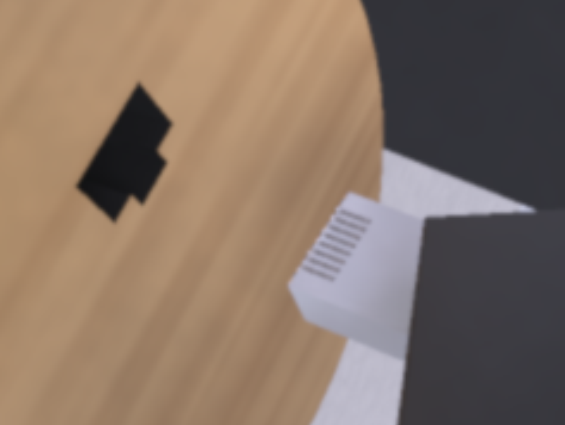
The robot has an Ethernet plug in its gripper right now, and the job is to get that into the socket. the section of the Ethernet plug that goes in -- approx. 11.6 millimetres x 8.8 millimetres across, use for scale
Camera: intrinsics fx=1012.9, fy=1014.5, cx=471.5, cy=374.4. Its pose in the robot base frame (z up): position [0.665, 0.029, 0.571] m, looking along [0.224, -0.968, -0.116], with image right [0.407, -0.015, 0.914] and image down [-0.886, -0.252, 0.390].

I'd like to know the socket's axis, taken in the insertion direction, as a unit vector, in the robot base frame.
[-0.01, -0.22, -0.98]
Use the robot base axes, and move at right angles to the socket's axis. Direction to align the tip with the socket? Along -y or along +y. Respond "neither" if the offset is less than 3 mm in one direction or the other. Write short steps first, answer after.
Move toward the bottom of the picture ≈ -3.4 mm, along [-0.95, -0.31, 0.07]
Move to the far side ≈ -8.0 mm, along [0.32, -0.92, 0.20]
y: -3.4 × -0.31 + -8.0 × -0.92 = 8.4 mm
=> +y
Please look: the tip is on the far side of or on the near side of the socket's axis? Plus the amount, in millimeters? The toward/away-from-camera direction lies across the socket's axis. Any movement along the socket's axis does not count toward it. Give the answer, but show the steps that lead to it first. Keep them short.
Tip at x=324, y=255, socket at x=126, y=153
Gap along the axis ≈ 19.6 mm
Pushed straight in, it lands at x=166, y=202
Its miss has a component of 52.5 px to the far side
Scale that way ≈ 6.6 px/mm
Offset = 52.5 / 6.6 = 8.0 mm
=> 8.0 mm to the far side
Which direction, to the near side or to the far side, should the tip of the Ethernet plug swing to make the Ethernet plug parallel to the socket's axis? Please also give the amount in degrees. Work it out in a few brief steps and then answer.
Tip at x=324, y=255
10 mm back along its center line: x=413, y=290
If it were straight, that would be at x=413, y=285
The difference has a component of 1.6 px to the far side
At about 4.18 px/mm, that's 1.6 / 4.18 = 0.4 mm
Its rear end leans asin(0.4 / 10) = 2° that way, so its tip points to the near side
=> 2° to the far side
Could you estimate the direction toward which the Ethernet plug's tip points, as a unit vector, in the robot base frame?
[0.03, -0.16, -0.99]
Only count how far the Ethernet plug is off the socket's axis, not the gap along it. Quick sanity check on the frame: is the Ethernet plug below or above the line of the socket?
Below
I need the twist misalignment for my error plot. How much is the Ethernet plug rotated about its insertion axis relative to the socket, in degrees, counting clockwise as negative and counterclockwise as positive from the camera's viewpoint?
-8°
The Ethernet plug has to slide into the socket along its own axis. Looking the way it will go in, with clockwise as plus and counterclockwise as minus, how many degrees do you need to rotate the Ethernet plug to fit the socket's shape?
-8°
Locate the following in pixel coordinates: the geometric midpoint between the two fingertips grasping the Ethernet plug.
x=557, y=295
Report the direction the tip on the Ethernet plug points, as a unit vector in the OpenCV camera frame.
[-0.89, -0.37, 0.28]
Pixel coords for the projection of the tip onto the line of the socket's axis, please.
x=295, y=208
